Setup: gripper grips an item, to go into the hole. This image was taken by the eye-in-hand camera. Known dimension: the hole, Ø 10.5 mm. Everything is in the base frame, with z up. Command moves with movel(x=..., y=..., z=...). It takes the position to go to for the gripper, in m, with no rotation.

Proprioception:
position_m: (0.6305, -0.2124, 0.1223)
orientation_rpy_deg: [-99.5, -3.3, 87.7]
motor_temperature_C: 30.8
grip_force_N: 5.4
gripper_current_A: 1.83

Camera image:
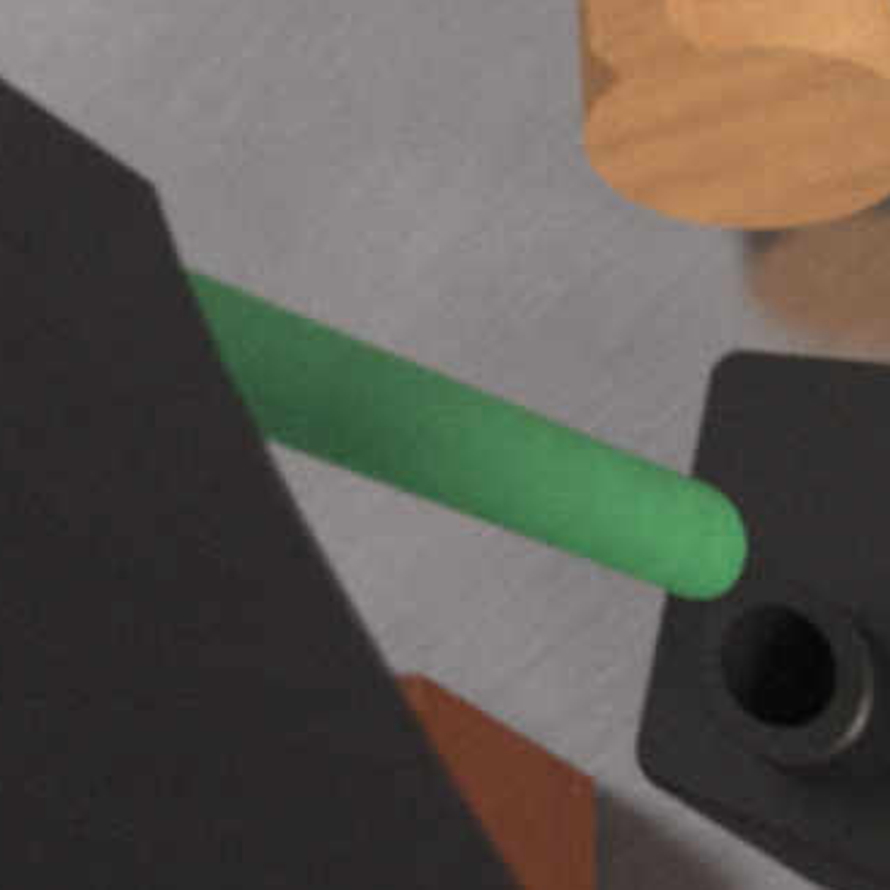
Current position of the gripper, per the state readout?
(0.6305, -0.2124, 0.1223)
